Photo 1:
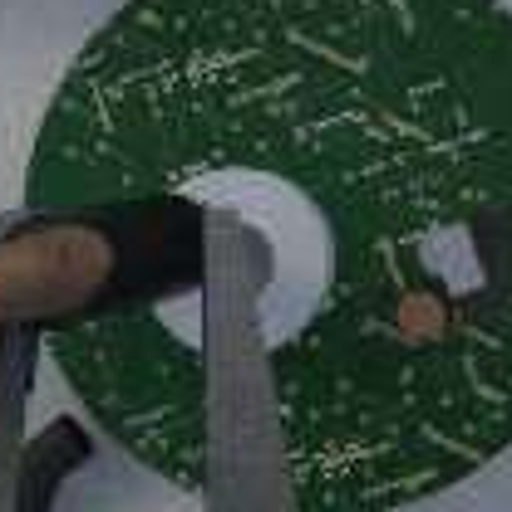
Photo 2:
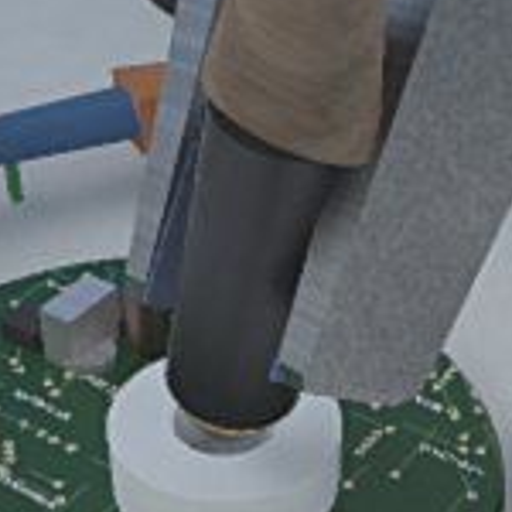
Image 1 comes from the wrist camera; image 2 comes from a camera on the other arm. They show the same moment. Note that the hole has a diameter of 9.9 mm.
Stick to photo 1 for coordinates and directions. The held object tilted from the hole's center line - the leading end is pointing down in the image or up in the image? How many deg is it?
Up, 3°

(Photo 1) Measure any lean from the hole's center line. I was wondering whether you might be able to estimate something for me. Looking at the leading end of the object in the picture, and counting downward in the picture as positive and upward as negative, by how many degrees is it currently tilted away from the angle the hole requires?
-3°

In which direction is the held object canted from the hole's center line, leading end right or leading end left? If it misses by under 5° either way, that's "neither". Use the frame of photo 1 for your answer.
Right

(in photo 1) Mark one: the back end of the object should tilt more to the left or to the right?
right

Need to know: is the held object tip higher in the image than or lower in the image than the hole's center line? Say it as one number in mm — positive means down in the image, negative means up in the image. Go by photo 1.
-2.8
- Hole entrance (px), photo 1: (232, 263)
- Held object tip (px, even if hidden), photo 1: (192, 240)
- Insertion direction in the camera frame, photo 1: [0.18, -0.05, 0.98]
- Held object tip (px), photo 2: (224, 426)
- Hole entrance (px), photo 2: (225, 419)
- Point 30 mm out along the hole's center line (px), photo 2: (215, 143)
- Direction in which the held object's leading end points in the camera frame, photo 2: [-0.21, 0.65, 0.73]
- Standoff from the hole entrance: 3.5 mm
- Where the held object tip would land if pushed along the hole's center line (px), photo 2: (225, 453)
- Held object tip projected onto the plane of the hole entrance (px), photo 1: (199, 239)
